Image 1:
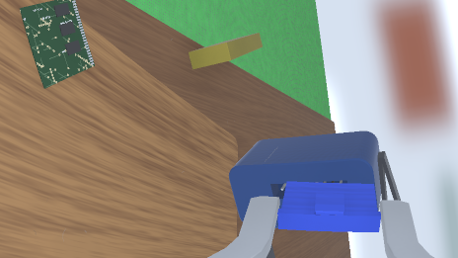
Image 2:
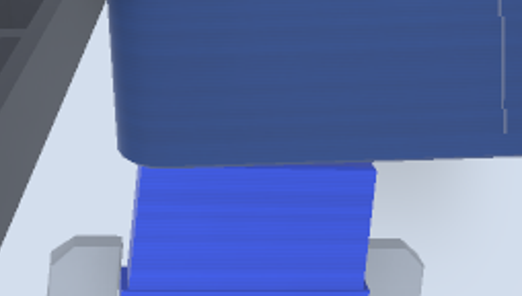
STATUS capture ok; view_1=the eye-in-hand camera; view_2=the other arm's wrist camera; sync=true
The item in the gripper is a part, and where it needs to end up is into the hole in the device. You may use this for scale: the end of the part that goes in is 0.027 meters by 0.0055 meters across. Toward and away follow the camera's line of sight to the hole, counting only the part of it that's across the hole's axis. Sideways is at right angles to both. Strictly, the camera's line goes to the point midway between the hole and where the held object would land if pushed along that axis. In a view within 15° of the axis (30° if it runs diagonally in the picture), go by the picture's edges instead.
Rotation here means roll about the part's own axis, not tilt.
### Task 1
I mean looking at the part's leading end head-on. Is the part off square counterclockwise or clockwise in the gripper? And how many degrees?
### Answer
0°
